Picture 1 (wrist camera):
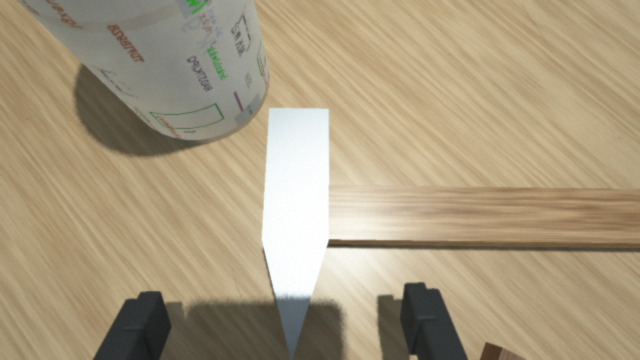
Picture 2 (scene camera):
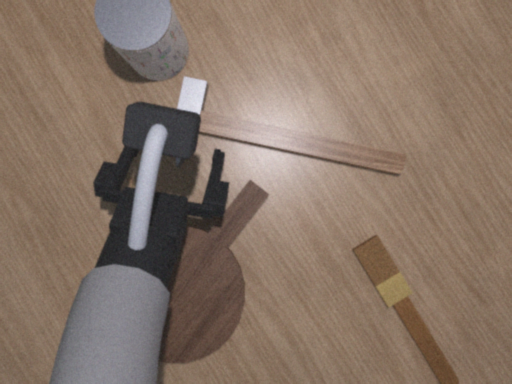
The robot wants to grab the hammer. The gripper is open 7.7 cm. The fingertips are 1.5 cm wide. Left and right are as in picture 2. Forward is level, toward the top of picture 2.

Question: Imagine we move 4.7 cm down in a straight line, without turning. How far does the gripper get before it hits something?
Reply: About 2.8 cm
